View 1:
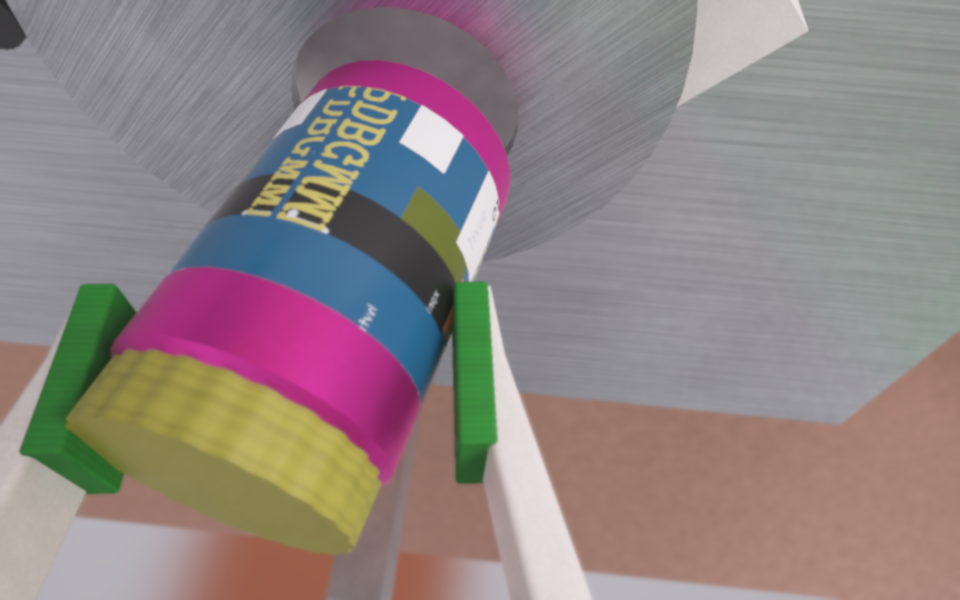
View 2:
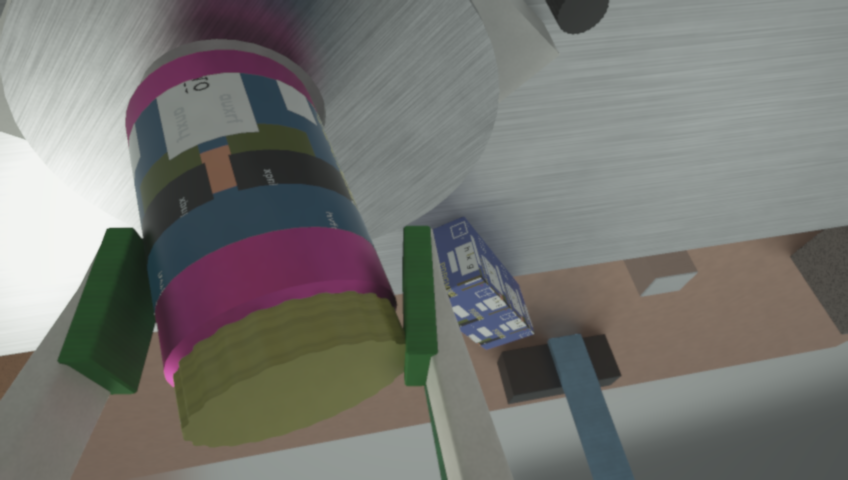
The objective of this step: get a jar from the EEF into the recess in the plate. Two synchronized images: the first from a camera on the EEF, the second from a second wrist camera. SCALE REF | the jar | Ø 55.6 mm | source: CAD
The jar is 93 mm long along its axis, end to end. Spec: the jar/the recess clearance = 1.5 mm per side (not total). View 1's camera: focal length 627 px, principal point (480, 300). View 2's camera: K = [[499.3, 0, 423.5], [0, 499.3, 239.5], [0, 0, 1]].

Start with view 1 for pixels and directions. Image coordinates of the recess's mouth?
(405, 115)
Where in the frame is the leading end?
(409, 154)
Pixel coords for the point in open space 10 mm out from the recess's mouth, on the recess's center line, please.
(398, 141)
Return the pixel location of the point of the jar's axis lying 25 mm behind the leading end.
(370, 221)
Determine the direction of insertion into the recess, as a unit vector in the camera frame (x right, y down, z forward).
[0.10, -0.82, 0.56]
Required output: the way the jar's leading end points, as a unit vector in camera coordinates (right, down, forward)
[0.31, -0.77, 0.56]
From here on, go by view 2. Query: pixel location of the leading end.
(225, 121)
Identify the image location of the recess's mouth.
(237, 115)
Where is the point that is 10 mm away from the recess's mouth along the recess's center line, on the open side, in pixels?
(237, 137)
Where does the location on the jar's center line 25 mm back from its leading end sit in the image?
(242, 180)
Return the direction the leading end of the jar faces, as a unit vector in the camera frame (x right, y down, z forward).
[-0.39, -0.80, 0.47]
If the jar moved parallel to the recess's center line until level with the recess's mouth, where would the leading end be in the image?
(226, 103)
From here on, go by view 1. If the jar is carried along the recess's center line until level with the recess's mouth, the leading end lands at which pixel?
(414, 132)
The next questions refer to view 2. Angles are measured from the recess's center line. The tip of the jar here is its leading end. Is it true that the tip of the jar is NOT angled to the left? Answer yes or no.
no
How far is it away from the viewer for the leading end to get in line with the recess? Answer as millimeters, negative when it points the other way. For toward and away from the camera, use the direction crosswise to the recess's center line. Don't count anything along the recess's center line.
4.7
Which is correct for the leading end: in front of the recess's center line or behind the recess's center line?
In front
